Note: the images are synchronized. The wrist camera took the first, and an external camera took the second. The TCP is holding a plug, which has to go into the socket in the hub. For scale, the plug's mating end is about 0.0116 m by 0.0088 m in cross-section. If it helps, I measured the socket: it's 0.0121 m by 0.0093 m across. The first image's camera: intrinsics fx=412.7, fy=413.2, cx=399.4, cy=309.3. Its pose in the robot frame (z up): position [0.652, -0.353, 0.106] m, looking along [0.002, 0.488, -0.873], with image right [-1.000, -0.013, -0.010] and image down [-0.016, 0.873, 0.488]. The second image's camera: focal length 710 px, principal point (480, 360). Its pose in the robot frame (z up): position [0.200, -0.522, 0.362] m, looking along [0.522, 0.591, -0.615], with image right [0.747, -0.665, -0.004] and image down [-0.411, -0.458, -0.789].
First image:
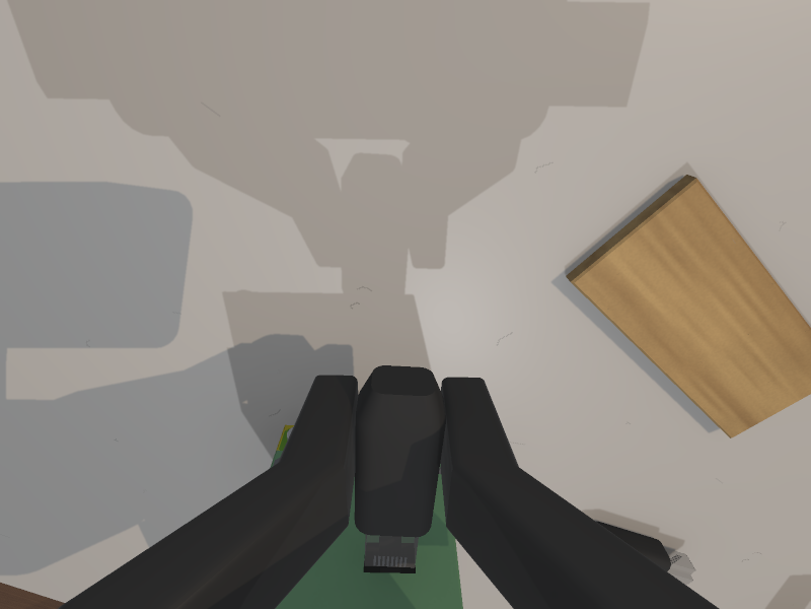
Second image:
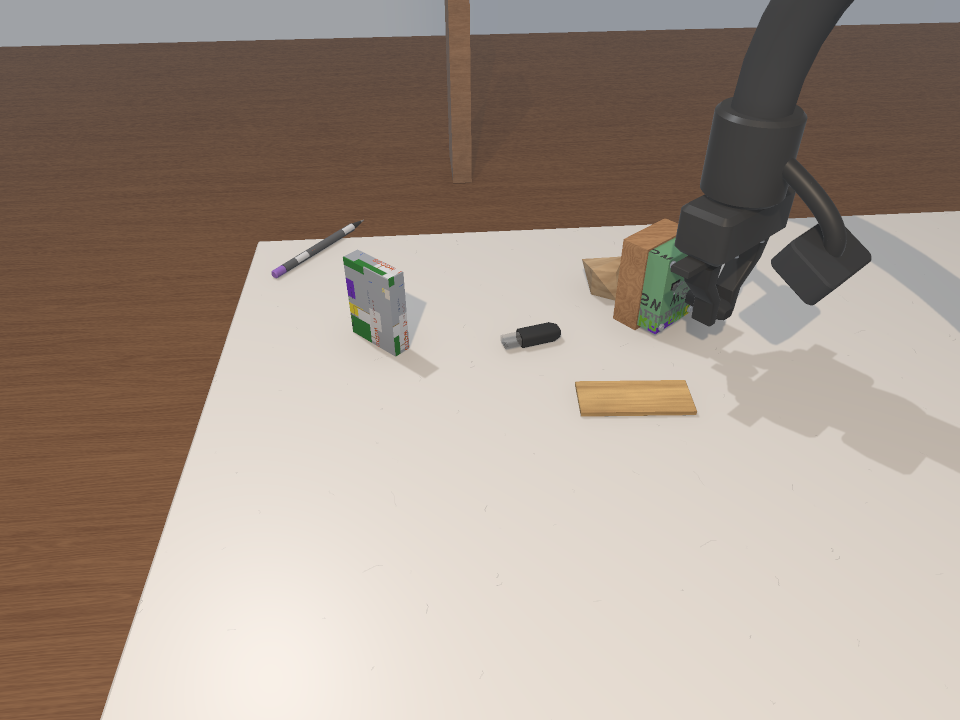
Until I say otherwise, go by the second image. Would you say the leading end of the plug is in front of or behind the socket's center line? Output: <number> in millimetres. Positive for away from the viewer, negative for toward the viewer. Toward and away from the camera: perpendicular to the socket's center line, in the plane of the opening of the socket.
0.0
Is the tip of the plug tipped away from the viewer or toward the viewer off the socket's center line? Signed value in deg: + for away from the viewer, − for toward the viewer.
1
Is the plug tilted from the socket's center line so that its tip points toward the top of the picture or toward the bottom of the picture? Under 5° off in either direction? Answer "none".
none
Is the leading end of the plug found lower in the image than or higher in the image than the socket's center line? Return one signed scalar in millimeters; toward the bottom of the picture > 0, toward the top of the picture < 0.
0.1
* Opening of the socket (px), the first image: (389, 557)
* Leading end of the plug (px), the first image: (390, 553)
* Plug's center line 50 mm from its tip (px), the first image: (403, 383)
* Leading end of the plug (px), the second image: (677, 285)
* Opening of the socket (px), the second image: (675, 284)
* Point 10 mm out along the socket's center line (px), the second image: (685, 289)
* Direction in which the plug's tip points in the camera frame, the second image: [-0.63, -0.50, 0.59]
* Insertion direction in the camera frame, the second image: [-0.66, -0.46, 0.59]
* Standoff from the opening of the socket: 1.6 mm
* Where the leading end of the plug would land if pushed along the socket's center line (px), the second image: (675, 284)
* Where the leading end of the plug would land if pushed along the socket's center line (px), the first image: (390, 557)
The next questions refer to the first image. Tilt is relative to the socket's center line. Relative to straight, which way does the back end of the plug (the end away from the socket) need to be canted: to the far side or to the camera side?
Camera side
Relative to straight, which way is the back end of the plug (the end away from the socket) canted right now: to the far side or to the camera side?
Far side
